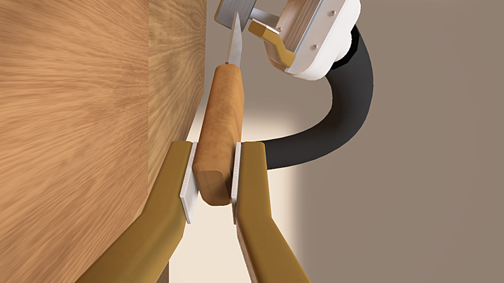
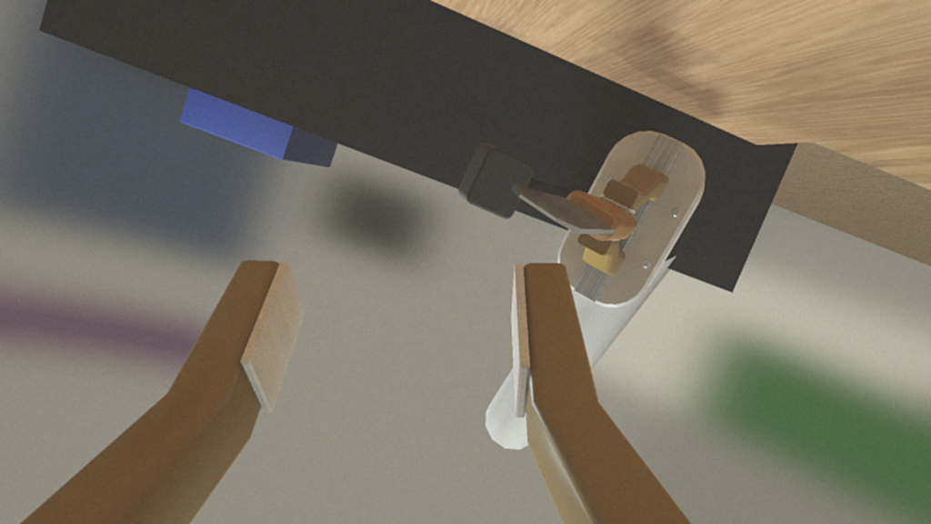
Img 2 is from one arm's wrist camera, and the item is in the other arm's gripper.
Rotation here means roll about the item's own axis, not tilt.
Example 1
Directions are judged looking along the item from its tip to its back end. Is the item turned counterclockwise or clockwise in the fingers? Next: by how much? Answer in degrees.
6 deg clockwise
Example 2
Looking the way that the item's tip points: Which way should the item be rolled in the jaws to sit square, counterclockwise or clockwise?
clockwise
